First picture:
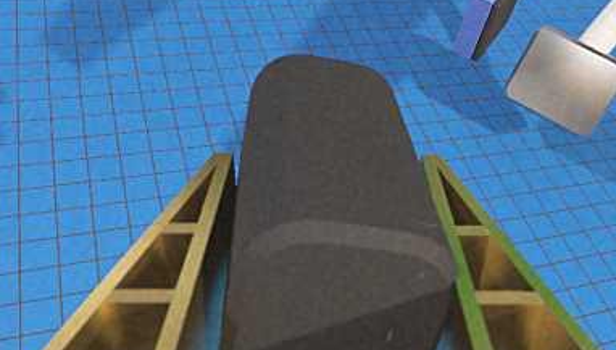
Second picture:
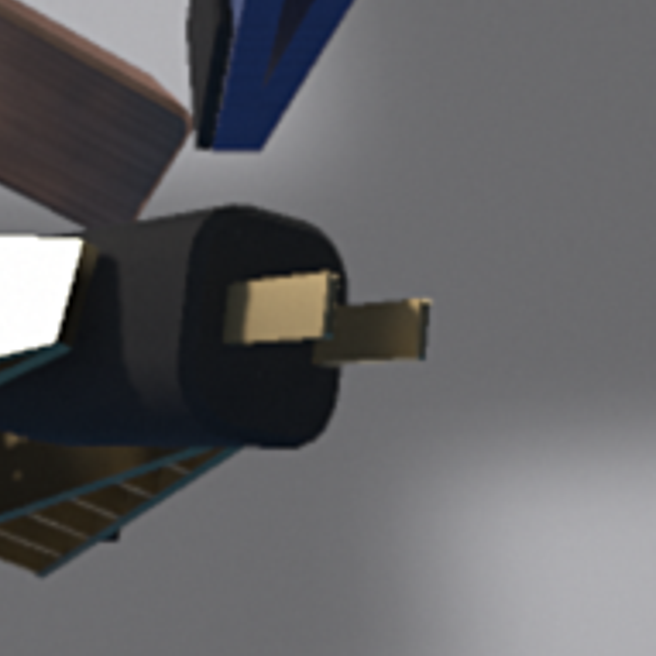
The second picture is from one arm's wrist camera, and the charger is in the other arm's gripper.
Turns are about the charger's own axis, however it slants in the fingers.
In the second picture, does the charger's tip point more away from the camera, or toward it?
Toward

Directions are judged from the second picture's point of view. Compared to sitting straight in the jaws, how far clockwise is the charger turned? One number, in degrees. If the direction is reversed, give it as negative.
-12

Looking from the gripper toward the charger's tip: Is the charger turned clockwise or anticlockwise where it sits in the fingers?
Clockwise

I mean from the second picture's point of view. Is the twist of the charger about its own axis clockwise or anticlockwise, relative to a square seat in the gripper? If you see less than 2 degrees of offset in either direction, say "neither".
Anticlockwise
